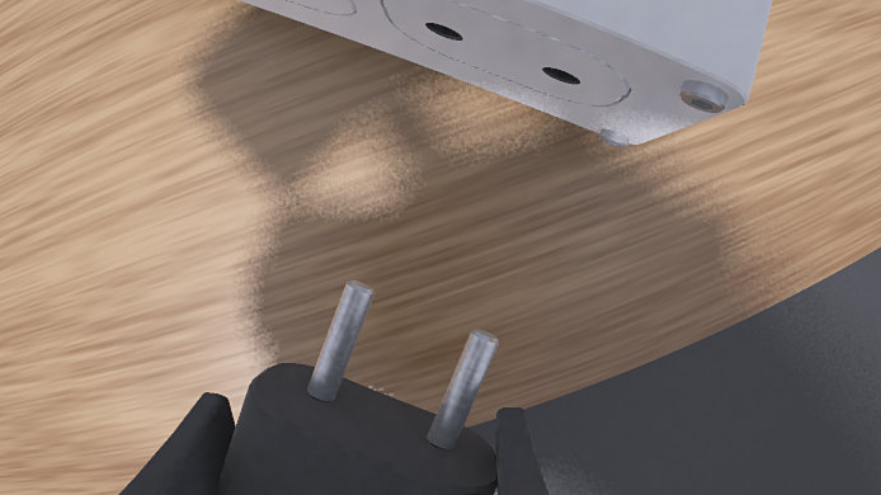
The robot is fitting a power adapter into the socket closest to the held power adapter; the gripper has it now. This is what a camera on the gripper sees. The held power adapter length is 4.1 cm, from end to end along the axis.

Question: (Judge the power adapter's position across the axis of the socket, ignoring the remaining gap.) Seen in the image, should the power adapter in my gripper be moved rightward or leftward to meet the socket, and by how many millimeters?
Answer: Leftward, 2.9 mm
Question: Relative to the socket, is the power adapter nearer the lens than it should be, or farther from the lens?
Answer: Nearer
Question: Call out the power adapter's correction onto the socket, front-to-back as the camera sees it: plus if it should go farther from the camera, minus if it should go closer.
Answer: +3.5 mm
